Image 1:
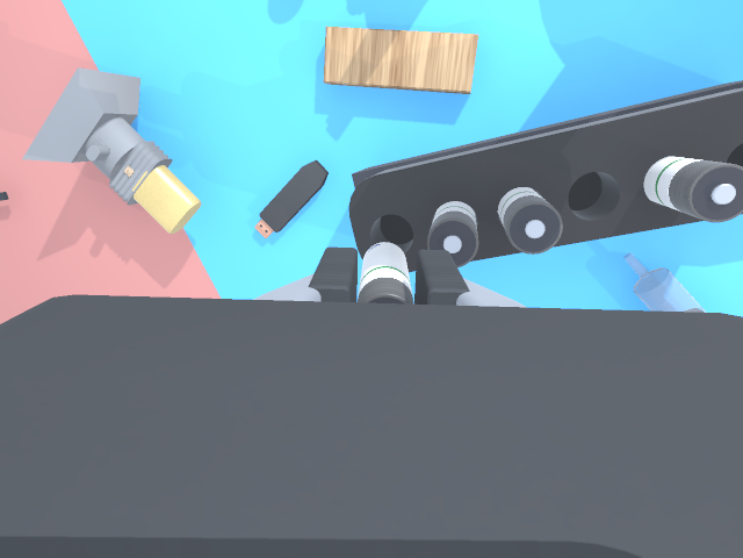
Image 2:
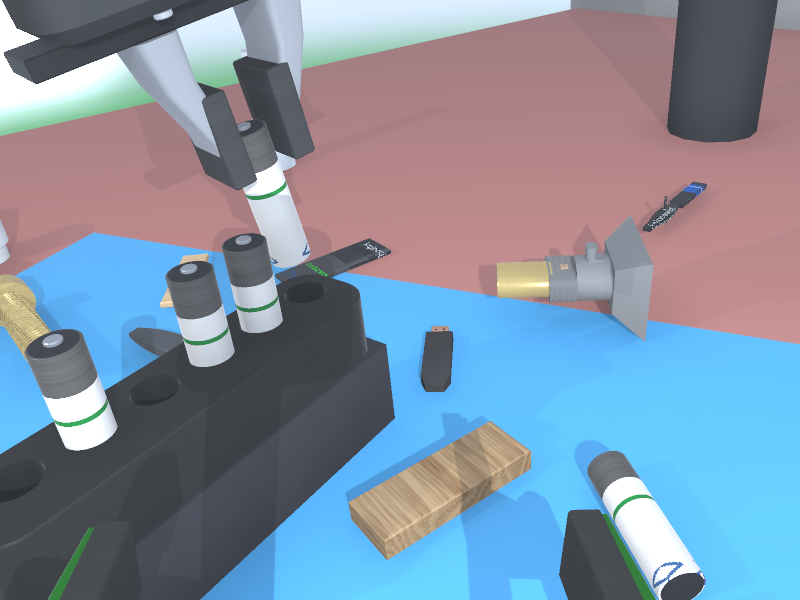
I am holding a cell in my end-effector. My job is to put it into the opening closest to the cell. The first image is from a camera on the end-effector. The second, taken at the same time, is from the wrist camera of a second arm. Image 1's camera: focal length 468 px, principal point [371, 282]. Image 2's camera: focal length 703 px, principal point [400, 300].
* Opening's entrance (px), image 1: [391, 236]
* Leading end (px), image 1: [384, 262]
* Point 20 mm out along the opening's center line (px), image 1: [382, 249]
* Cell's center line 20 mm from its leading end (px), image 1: [385, 282]
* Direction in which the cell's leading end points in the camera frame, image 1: [0.02, -0.32, 0.95]
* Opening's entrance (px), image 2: [305, 292]
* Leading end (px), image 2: [291, 257]
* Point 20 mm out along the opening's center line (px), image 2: [296, 242]
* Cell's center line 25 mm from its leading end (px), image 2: [269, 196]
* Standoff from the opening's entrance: 12 mm
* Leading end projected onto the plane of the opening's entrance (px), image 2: [297, 286]
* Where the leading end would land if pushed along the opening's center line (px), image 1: [390, 253]

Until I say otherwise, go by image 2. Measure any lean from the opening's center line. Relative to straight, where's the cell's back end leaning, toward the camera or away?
It's leaning toward the camera.

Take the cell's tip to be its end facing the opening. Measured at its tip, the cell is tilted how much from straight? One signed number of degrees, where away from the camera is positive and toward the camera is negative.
+4°

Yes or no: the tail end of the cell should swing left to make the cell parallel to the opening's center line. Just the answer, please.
No

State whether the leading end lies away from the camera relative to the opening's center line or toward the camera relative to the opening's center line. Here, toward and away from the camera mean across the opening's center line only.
Away

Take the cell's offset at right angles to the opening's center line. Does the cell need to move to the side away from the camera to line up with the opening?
No

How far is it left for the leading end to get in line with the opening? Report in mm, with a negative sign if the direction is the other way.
-3

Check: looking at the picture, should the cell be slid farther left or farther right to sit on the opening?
Farther right

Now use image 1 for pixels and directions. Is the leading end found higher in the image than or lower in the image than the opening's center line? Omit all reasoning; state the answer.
Lower

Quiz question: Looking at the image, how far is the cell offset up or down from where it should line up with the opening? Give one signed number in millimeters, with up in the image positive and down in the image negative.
-6 mm
